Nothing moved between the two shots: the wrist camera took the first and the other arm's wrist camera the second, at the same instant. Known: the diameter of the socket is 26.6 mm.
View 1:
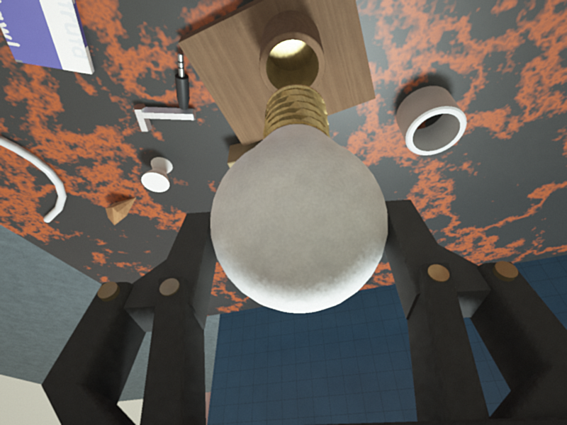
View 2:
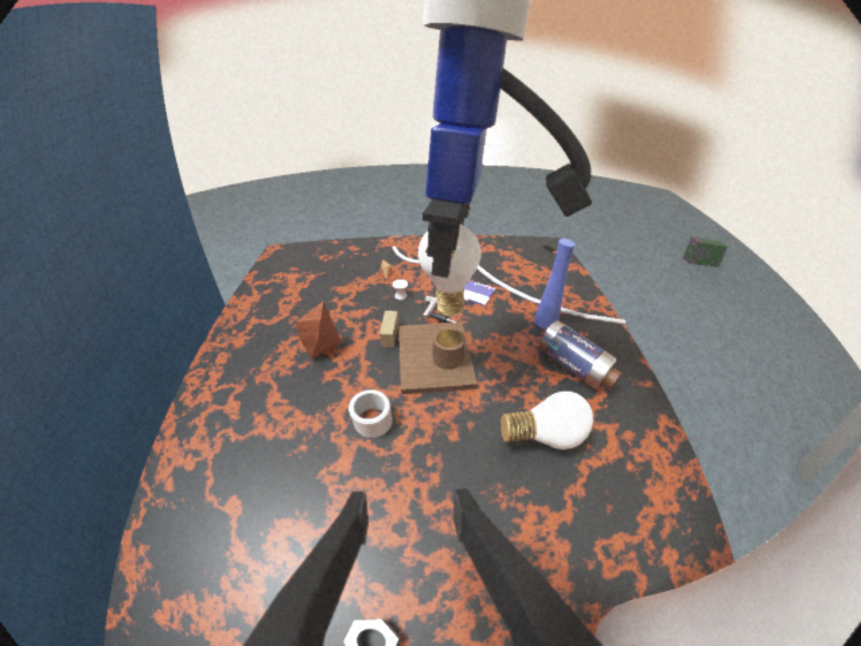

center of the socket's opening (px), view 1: [292, 68]
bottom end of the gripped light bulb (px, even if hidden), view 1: [295, 110]
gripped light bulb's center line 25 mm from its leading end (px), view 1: [296, 151]
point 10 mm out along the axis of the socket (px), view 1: [293, 78]
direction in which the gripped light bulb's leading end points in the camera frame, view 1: [0.01, -0.80, 0.60]
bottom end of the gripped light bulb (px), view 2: [450, 308]
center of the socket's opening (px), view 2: [449, 338]
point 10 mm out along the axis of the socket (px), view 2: [449, 331]
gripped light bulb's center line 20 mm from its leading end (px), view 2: [450, 290]
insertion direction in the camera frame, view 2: [0.00, 0.75, 0.66]
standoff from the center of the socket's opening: 38.7 mm
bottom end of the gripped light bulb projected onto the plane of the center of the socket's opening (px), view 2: [449, 338]
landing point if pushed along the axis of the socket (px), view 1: [292, 68]
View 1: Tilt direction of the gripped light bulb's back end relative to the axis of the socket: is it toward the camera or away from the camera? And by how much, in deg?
4° away
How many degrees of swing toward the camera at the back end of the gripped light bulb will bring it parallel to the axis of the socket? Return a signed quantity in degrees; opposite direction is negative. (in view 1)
4
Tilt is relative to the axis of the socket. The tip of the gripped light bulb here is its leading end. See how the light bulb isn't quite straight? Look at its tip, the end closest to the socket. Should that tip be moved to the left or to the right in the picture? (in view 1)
Left
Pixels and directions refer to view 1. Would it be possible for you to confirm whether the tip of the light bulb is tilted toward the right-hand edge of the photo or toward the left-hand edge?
It is tilted toward the right-hand edge.
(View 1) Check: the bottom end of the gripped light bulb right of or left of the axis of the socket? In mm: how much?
0.0 mm
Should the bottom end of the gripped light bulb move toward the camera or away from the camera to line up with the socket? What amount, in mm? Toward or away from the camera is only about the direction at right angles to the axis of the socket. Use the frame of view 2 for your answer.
0.0 mm
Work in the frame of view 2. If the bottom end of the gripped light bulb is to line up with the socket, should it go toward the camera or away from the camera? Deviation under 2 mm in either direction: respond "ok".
ok
